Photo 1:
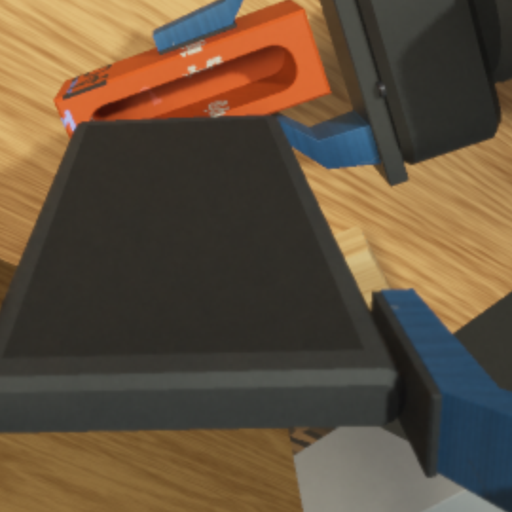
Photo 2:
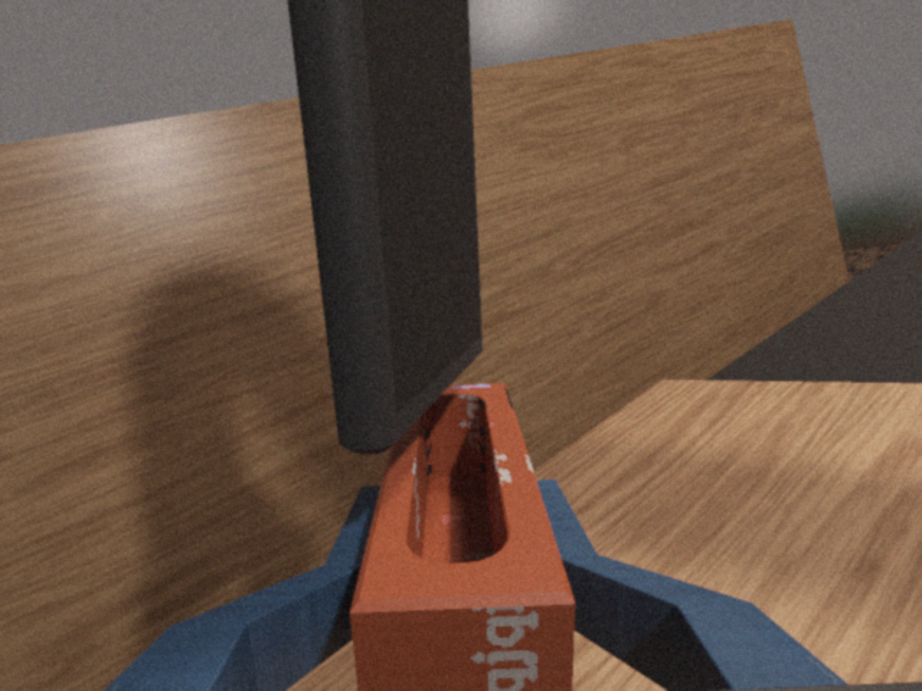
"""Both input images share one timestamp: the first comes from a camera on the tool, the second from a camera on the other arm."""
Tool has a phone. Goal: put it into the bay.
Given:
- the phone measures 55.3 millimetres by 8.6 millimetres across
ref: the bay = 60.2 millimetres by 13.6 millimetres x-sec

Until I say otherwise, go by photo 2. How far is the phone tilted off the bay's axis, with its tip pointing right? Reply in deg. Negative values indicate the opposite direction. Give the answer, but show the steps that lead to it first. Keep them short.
Tip at [427, 391]
50 mm back along its center line: [407, 100]
If it were straight, that would be at [413, 99]
The difference has a component of 6.4 px left
At about 6.19 px/mm, that's 6.4 / 6.19 = 1.0 mm
Its back end leans asin(1.0 / 50) = 1° that way, so its tip points right
Answer: 1
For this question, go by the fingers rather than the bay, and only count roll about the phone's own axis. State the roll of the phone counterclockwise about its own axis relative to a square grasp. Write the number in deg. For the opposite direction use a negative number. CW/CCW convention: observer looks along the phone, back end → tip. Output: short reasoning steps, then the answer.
Across its tip, its midline runs from [412, 390] to [443, 392]
Square in the fingers, that would run from [412, 390] to [443, 392]
So it's rolled about 0°
Answer: 0
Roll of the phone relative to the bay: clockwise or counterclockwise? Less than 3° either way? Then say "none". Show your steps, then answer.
Across its tip, its midline runs from [412, 390] to [443, 392]
Matched to the bay, that would run from [411, 392] to [443, 390]
So it's rolled about 18° clockwise
Answer: Clockwise
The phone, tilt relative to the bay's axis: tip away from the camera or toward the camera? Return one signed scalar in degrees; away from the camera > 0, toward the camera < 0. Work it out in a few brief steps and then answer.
If it were straight, the phone would be seen about 70° from end-on
It's seen about 71° from end-on
Its back end leans 71 - 70 = 1° away from the camera, so its tip points toward the camera
Answer: -1
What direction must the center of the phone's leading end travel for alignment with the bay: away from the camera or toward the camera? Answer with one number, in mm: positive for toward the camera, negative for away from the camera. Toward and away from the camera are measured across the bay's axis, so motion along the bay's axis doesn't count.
6.6
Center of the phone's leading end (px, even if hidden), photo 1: [176, 131]
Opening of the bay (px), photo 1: [192, 99]
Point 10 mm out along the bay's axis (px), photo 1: [193, 108]
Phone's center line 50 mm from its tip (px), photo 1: [178, 211]
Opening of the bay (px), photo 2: [454, 451]
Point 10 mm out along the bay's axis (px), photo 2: [453, 398]
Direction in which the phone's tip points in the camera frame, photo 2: [0.05, 0.97, 0.25]
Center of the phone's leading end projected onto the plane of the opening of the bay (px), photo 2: [429, 436]
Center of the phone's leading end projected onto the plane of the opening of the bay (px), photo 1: [176, 121]
